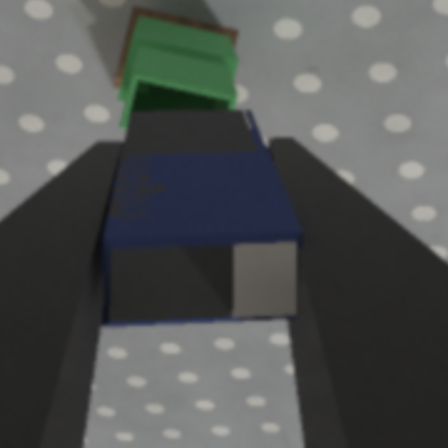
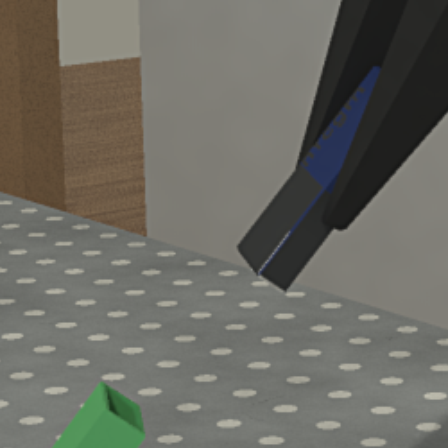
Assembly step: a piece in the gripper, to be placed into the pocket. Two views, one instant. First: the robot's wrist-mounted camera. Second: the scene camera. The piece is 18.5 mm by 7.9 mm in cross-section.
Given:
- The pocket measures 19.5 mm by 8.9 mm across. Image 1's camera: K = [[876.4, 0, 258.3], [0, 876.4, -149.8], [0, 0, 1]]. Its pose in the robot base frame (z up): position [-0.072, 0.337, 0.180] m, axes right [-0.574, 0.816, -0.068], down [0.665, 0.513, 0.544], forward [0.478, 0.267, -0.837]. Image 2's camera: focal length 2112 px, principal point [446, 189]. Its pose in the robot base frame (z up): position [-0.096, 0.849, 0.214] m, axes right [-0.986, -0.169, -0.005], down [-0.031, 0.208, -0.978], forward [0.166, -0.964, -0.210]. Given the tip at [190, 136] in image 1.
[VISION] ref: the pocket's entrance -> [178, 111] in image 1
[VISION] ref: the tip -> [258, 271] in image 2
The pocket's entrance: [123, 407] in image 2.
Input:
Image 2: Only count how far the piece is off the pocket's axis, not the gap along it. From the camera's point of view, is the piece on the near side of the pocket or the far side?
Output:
The far side.
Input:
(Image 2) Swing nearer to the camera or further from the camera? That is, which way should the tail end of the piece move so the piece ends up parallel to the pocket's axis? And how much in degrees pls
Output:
Nearer, 0.2°
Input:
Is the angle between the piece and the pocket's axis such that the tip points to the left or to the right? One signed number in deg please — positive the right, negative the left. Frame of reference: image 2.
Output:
-1.1
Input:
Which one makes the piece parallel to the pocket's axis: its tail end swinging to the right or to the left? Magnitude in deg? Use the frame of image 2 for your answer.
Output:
Left, 1.1°
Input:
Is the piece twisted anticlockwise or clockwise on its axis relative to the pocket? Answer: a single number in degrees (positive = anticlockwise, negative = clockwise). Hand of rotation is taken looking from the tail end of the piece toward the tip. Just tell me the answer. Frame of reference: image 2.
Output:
13.4
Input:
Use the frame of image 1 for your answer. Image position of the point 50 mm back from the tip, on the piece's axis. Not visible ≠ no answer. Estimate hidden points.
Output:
[202, 262]
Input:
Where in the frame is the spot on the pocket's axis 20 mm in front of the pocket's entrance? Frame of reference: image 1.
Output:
[179, 138]
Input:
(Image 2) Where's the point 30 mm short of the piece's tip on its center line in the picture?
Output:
[337, 168]
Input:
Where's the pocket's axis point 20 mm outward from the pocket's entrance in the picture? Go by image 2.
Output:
[173, 338]
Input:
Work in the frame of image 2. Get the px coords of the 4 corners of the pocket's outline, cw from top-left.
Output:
[106, 385], [136, 405], [141, 430], [109, 410]
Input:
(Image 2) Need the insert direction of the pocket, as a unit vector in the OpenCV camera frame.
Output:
[-0.59, 0.80, 0.05]
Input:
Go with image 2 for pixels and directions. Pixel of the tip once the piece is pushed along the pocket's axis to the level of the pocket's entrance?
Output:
[147, 422]
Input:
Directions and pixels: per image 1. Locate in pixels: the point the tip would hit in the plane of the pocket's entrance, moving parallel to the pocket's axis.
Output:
[186, 78]
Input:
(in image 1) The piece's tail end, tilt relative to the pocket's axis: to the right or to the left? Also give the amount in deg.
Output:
Right, 0.3°
